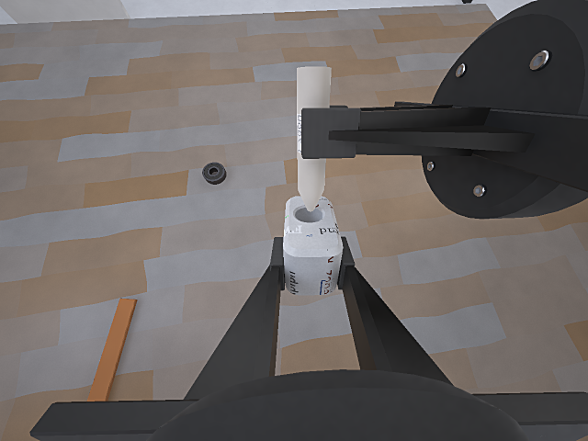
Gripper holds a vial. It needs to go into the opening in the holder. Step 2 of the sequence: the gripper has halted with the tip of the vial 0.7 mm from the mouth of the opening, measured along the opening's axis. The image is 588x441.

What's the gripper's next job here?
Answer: Swing the vial's rear end 5 deg to the near side, pivoting on its tip. Shift the vial 0.6 mm left and 1.7 mm to the near side. Then guide it straight in.
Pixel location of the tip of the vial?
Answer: (310, 210)
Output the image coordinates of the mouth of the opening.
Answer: (309, 213)
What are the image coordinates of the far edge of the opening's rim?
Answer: (309, 205)
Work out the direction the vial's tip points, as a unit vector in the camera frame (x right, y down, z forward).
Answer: [0.00, 0.85, 0.52]
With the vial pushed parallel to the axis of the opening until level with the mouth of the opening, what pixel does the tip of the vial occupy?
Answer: (310, 211)
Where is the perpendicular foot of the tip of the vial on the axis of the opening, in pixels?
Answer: (309, 212)
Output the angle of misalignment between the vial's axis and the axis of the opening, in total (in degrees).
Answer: 5 deg
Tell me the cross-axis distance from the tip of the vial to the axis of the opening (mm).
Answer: 1.9 mm
